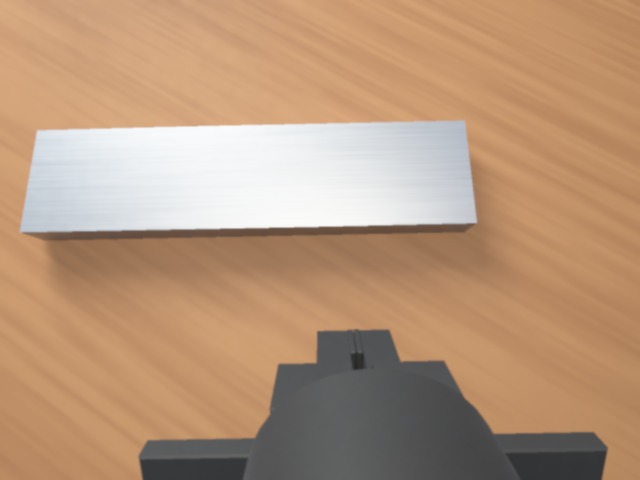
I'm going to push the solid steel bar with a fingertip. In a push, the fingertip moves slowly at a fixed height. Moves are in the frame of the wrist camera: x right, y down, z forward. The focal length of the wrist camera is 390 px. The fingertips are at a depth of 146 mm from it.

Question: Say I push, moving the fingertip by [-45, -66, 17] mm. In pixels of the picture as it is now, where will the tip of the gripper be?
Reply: [242, 179]

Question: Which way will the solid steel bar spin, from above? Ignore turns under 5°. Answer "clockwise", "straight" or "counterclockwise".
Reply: straight

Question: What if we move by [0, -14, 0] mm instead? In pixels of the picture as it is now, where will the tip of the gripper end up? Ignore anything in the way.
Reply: [353, 312]

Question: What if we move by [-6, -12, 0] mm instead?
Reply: [337, 315]
